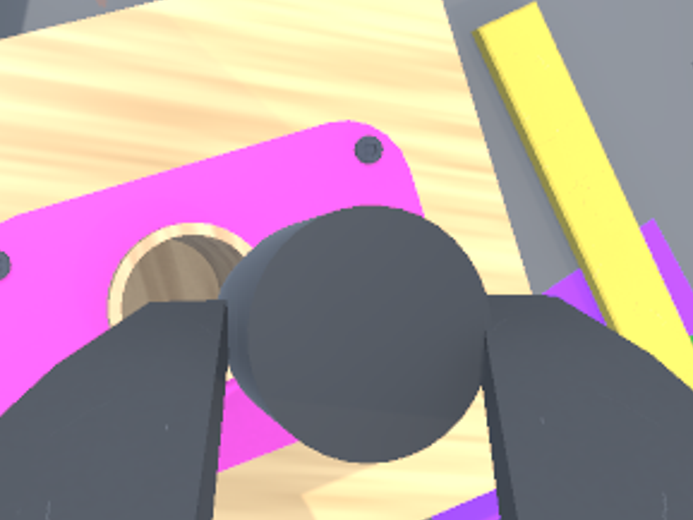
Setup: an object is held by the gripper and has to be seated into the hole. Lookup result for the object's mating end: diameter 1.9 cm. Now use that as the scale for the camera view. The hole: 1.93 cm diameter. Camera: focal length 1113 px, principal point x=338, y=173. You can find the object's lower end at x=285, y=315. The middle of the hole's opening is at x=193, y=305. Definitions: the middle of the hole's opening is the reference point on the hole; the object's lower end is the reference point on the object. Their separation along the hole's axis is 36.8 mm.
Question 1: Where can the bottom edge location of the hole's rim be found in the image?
x=192, y=377
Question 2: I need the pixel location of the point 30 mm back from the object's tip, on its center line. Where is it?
x=372, y=332
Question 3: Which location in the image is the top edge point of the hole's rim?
x=194, y=234
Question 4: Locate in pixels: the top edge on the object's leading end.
x=285, y=245
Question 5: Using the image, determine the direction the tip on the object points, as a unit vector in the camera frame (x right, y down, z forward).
[-0.28, 0.08, 0.96]
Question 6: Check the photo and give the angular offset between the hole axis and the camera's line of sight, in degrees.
10.2°
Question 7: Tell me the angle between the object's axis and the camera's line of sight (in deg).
13.5°
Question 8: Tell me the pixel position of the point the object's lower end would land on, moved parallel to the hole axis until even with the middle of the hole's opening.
x=216, y=303
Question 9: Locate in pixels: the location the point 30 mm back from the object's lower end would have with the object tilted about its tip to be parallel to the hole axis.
x=381, y=332
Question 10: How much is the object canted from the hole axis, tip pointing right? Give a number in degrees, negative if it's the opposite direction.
1.4
